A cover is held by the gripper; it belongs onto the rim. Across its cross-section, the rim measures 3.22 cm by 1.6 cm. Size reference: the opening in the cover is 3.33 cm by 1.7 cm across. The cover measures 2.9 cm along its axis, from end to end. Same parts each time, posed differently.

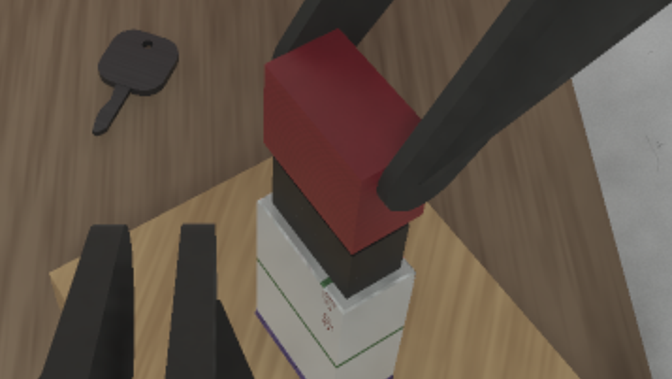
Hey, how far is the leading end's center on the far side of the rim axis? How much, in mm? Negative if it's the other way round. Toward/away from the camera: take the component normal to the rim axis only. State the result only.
0.0

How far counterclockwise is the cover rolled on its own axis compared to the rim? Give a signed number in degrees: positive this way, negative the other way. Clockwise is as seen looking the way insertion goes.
0

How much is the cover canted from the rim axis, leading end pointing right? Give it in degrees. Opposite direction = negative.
0

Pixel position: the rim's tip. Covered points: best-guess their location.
[339, 190]

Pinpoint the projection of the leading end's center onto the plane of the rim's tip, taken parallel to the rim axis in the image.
[339, 190]

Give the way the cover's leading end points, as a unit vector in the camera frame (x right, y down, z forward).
[0.02, 0.61, 0.79]

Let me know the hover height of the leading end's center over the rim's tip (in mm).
4.8

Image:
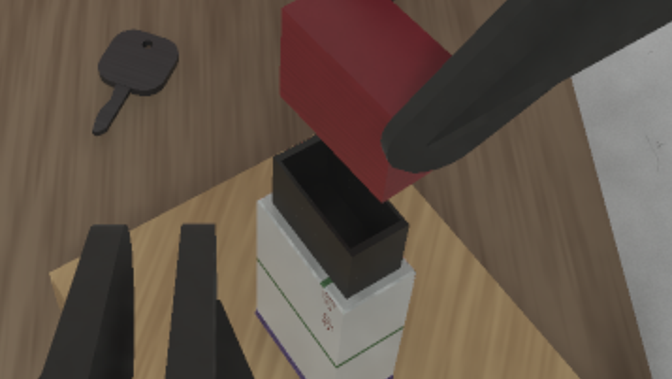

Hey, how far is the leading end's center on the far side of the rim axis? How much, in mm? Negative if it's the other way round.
3.3

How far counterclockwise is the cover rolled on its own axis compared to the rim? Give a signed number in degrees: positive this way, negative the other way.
4

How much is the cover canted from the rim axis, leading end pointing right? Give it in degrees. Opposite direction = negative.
0

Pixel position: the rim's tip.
[339, 190]

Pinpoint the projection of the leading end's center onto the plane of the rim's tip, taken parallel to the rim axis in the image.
[356, 180]

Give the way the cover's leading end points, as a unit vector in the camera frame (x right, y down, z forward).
[0.01, 0.61, 0.79]

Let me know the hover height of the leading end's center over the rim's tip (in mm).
20.8

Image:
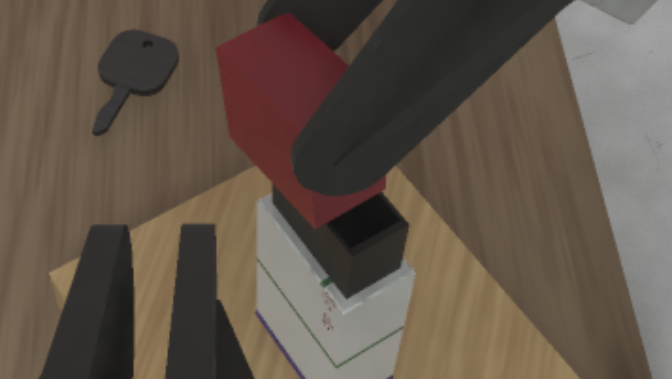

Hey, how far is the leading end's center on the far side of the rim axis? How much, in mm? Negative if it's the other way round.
3.5

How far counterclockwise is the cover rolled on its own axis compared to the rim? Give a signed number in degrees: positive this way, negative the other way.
1

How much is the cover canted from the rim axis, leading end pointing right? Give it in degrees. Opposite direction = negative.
6

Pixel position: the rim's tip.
[339, 190]

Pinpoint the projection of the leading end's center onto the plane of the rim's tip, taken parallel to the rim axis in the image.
[304, 174]

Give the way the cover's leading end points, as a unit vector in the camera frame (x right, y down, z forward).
[0.11, 0.72, 0.69]

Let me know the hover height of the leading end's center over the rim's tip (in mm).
4.7

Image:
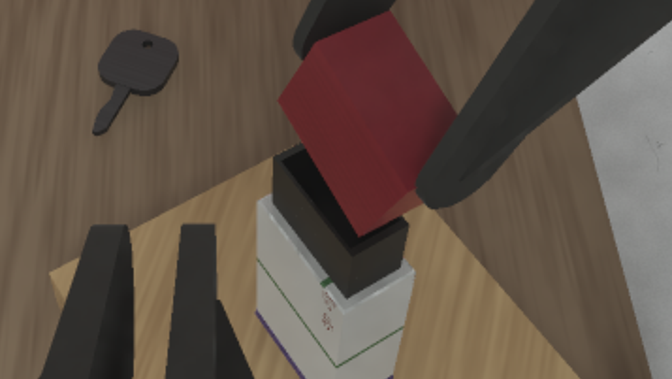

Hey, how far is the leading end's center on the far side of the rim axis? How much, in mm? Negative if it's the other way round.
2.6

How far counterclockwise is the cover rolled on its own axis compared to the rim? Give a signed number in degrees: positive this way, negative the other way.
0

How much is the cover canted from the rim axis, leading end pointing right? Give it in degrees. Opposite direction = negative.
-16

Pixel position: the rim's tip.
[339, 190]

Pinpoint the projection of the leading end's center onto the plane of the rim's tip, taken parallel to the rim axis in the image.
[348, 181]

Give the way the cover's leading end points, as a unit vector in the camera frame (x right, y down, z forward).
[-0.24, 0.41, 0.88]

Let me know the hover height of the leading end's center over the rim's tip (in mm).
12.2

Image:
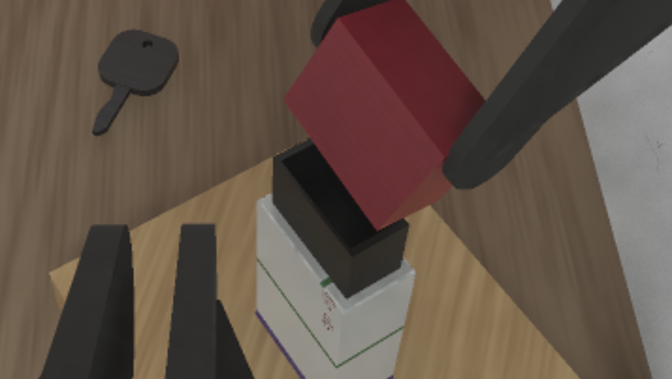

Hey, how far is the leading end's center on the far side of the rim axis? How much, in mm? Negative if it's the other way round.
-0.7

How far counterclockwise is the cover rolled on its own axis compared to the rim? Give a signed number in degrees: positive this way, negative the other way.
4

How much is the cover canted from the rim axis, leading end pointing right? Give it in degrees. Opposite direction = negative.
-22

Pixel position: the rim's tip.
[339, 190]

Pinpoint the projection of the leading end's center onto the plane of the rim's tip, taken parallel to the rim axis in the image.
[354, 194]

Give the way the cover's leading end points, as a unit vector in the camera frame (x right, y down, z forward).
[-0.36, 0.57, 0.74]

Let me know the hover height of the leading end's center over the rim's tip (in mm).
17.1

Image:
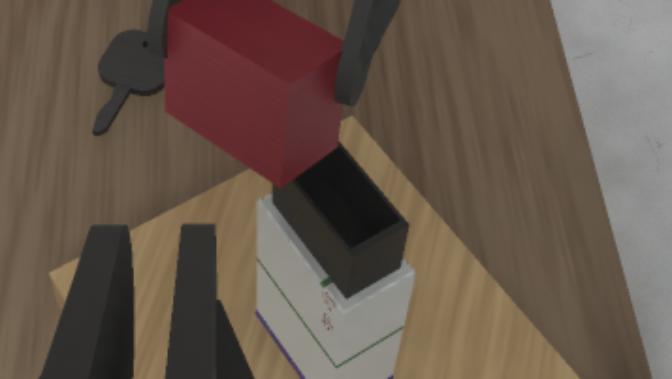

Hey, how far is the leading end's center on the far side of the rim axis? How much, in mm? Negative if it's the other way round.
6.3

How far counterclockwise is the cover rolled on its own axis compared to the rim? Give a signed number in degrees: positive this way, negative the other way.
15

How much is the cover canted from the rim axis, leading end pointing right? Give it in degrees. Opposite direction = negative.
-2

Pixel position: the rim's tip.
[339, 190]

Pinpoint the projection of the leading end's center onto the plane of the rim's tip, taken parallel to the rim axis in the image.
[250, 162]

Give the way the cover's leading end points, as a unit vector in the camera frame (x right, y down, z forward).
[-0.04, 0.77, 0.64]

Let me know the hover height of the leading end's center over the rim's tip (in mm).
12.8

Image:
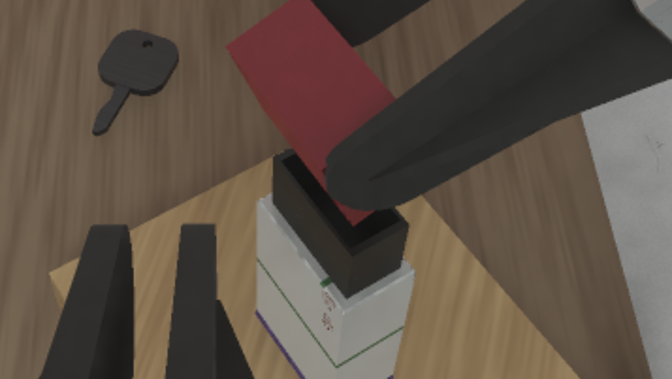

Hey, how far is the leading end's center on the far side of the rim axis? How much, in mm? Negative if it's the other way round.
-2.1

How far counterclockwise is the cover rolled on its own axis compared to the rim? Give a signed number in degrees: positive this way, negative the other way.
-1

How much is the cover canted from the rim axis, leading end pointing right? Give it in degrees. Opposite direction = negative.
15

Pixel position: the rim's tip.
[339, 190]

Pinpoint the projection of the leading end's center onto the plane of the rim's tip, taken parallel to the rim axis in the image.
[337, 197]

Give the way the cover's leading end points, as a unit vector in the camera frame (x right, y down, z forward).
[0.30, 0.45, 0.84]

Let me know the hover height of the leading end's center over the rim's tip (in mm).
22.2
